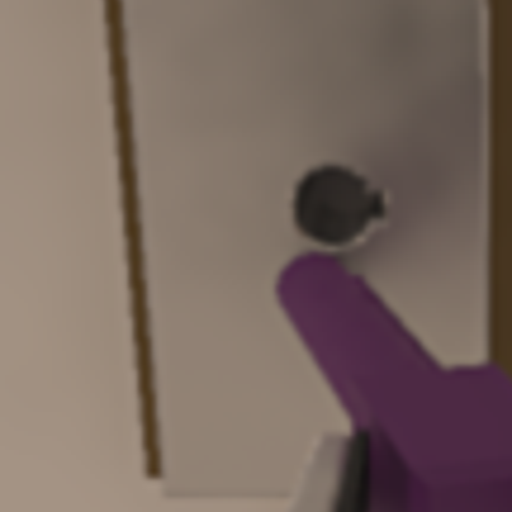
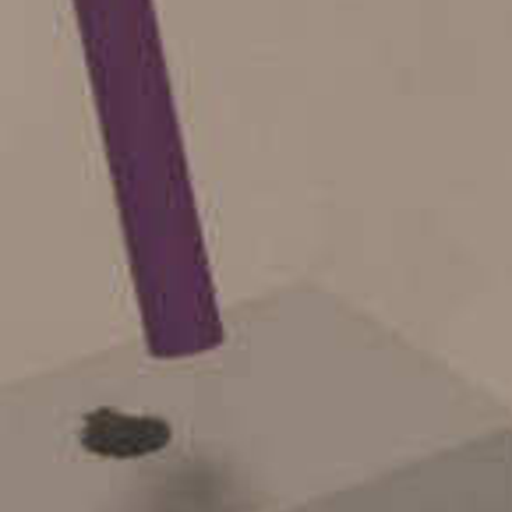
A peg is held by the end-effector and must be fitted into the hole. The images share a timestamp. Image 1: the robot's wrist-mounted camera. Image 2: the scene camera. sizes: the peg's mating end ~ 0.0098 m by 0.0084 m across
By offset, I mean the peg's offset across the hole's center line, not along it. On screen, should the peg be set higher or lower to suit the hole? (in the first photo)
higher

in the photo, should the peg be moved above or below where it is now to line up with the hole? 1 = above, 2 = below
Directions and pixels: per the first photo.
1

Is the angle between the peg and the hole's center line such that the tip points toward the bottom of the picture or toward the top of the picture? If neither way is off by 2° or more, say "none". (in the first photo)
none

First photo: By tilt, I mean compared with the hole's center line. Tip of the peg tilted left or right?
Left

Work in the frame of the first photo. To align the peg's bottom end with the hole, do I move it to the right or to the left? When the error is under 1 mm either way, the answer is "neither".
Right

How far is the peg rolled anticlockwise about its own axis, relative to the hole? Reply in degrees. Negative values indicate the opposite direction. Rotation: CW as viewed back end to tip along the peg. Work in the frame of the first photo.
-1
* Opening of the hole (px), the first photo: (332, 207)
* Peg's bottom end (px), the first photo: (313, 288)
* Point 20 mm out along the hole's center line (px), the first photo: (314, 244)
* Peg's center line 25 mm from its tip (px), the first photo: (360, 353)
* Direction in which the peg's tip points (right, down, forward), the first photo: [-0.29, -0.30, 0.91]
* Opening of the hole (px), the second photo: (125, 434)
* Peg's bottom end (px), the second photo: (186, 346)
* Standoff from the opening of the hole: 9 mm
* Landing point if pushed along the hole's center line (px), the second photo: (191, 419)
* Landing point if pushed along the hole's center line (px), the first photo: (321, 269)

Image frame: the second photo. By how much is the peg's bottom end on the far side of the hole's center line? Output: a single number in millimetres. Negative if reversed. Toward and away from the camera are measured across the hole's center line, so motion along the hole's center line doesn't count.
+2

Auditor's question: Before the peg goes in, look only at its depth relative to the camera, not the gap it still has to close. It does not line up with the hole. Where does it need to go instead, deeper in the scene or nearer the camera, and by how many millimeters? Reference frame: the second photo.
Nearer the camera, 2 mm
